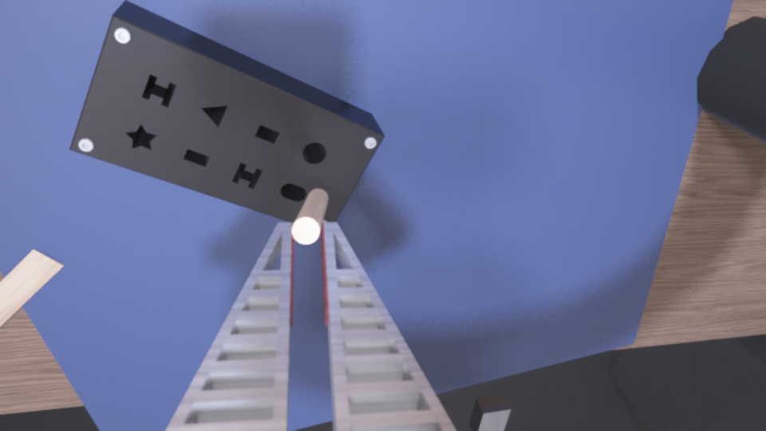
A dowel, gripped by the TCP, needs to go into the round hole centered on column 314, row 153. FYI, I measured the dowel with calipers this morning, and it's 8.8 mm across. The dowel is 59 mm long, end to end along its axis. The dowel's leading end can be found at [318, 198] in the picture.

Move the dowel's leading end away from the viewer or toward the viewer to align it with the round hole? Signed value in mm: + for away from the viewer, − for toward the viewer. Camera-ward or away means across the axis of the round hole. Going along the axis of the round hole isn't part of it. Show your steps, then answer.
Tip at [318, 198], round hole at [314, 153]
Gap along the axis ≈ 27.2 mm
Pushed straight in, it lands at [310, 169]
Its miss has a component of 14.4 px away from the viewer
Scale that way ≈ 1.88 px/mm
Offset = 14.4 / 1.88 = 7.7 mm
So: -7.7

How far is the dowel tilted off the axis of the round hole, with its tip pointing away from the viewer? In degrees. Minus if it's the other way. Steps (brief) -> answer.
Tip at [318, 198]
50 mm back along its center line: [308, 224]
If it were straight, that would be at [337, 270]
The difference has a component of 45.1 px toward the viewer
At about 2.3 px/mm, that's 45.1 / 2.3 = 19.6 mm
Its tail end leans asin(19.6 / 50) = 23° that way, so its tip points away from the viewer
So: 23

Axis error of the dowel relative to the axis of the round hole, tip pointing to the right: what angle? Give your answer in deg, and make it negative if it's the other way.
6

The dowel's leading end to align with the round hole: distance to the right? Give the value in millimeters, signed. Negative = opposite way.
3.9

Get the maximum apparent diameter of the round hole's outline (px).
24

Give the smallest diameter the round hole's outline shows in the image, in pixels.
21

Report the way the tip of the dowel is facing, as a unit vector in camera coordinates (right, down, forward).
[-0.04, -0.19, 0.98]

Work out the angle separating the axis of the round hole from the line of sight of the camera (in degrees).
27

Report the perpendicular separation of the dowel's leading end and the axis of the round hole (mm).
8.6
